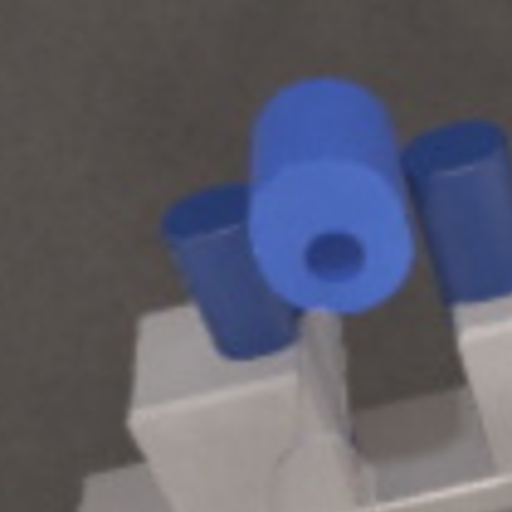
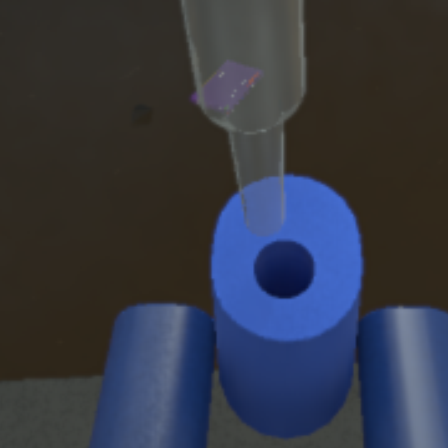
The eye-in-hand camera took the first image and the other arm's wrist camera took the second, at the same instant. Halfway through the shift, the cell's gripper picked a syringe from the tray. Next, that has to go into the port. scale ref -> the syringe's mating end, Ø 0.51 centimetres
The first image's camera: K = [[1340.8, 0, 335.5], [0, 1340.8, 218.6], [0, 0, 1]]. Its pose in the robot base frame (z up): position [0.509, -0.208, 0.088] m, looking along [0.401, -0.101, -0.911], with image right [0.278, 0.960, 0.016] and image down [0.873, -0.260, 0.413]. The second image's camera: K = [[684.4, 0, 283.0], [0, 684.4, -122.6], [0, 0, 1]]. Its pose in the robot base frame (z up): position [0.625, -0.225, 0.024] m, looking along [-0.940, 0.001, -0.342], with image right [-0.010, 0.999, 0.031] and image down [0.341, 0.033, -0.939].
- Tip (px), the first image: (320, 322)
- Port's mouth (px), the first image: (334, 257)
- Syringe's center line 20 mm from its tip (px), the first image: (322, 475)
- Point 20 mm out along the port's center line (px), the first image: (340, 374)
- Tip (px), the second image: (264, 217)
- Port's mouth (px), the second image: (284, 268)
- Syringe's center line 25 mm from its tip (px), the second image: (247, 46)
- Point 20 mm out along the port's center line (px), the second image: (285, 136)
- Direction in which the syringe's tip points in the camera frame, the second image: [0.04, 0.83, 0.56]
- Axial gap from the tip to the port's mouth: 9.6 mm
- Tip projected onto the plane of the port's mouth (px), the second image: (265, 276)
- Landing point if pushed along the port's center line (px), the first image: (319, 269)
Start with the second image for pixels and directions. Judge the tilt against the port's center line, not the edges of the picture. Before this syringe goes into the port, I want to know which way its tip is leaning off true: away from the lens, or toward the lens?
Away from the lens
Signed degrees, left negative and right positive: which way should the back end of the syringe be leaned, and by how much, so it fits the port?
+3°
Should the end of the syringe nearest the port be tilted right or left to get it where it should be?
left
